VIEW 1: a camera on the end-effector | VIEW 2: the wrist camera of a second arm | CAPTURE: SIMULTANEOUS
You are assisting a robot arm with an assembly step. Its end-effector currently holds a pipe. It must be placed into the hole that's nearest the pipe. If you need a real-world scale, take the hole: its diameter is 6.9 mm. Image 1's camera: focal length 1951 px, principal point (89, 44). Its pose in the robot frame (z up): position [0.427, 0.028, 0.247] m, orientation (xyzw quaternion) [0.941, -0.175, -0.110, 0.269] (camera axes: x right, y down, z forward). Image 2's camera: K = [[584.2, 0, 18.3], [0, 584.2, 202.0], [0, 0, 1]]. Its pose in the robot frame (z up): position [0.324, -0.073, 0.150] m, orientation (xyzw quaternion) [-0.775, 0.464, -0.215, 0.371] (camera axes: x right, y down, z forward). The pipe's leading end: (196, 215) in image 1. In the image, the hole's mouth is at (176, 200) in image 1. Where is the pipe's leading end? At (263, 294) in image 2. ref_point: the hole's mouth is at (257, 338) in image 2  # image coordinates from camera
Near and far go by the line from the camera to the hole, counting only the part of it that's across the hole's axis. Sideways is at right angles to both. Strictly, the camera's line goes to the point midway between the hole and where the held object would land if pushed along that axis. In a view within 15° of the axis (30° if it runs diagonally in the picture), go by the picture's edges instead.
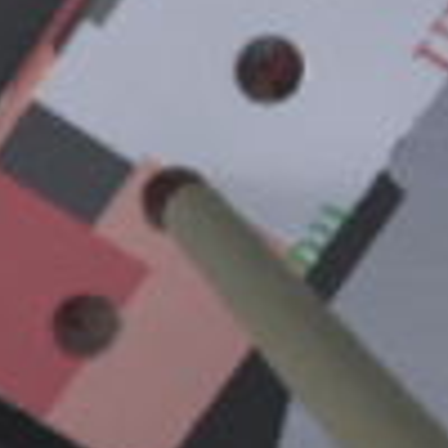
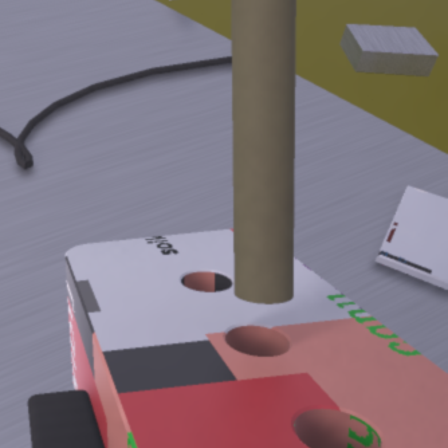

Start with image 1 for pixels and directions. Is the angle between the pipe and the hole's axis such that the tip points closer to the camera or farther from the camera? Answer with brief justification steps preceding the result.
Tip at (196, 215)
50 mm back along its center line: (337, 380)
If it were straight, that would be at (278, 445)
The difference has a component of 40.7 px closer to the camera
At about 13.02 px/mm, that's 40.7 / 13.02 = 3.1 mm
Its tail end leans asin(3.1 / 50) = 4° that way, so its tip points farther from the camera
So: farther
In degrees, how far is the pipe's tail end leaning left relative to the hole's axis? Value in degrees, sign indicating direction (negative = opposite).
-6
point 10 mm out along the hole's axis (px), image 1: (188, 235)
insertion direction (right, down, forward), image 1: [-0.06, -0.24, 0.97]
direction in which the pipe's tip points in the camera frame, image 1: [-0.14, -0.15, 0.98]
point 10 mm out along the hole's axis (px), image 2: (260, 258)
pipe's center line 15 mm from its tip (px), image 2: (263, 163)
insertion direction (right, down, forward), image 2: [0.08, 0.95, 0.30]
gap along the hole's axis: 5.1 mm
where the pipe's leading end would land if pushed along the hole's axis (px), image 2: (261, 333)
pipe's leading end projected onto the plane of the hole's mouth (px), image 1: (190, 198)
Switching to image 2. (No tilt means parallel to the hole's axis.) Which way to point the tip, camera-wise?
Away from the camera.
